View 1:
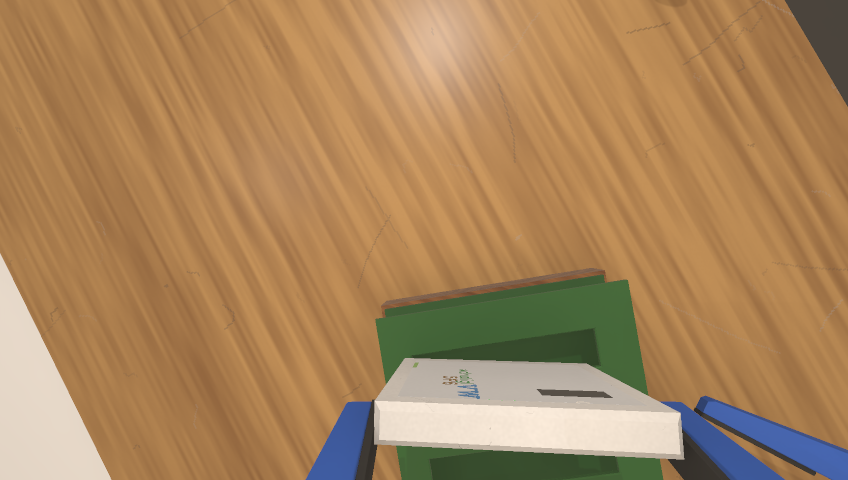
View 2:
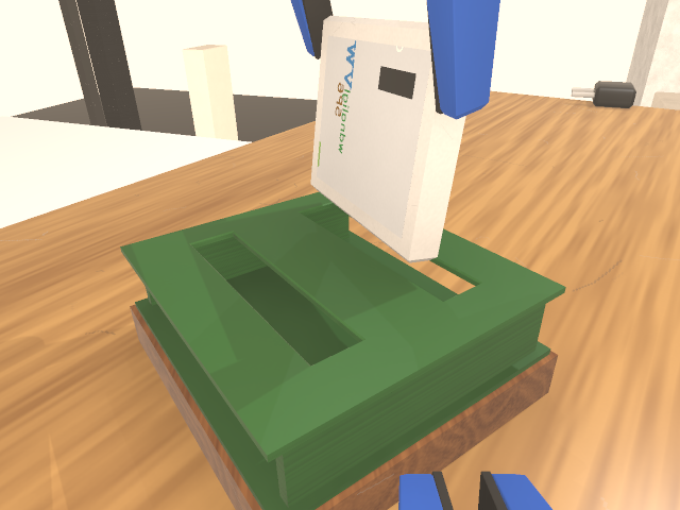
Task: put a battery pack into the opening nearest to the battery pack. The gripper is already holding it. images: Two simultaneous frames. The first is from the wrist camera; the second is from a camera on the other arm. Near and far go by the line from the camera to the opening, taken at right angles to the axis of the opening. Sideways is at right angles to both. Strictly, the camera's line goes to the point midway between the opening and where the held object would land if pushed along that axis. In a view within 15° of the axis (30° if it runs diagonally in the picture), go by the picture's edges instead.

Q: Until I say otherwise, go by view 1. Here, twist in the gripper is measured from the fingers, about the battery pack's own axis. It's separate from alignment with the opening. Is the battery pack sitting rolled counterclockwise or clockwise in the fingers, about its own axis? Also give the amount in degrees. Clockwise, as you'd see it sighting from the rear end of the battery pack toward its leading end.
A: 1 degree clockwise
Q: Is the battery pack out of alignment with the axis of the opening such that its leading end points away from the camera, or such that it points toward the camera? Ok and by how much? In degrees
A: 8 degrees away
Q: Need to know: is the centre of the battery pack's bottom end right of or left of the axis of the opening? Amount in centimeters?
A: 0.5 cm left
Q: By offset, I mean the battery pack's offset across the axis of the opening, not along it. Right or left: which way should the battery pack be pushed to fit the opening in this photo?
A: It should be pushed to the right.
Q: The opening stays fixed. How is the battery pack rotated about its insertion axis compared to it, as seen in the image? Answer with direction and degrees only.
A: clockwise 10 degrees
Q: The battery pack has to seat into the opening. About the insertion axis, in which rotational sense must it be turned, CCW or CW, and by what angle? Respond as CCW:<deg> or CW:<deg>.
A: CCW:10
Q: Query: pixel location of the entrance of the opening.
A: (505, 361)
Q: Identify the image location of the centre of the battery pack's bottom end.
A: (493, 372)
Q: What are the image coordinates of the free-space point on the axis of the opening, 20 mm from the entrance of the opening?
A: (516, 384)
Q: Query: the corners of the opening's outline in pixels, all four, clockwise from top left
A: (411, 356), (594, 328), (601, 366), (417, 392)
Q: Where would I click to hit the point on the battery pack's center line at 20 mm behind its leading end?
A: (502, 389)
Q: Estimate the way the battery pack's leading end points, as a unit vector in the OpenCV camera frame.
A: [0.07, 0.14, 0.99]
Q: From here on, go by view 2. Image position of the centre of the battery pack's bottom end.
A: (363, 219)
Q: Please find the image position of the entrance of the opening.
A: (377, 242)
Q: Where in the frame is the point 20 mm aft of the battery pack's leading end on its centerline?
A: (372, 147)
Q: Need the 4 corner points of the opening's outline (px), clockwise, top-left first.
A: (299, 211), (332, 202), (480, 282), (443, 300)
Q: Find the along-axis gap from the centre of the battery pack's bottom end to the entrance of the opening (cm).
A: 0.5
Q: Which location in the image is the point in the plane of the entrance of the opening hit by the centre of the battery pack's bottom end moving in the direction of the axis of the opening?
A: (363, 237)
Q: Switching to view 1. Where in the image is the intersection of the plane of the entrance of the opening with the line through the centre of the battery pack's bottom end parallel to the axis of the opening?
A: (491, 366)
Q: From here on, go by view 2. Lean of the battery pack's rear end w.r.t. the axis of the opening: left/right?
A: right
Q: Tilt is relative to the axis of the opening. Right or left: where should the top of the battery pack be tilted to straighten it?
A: left
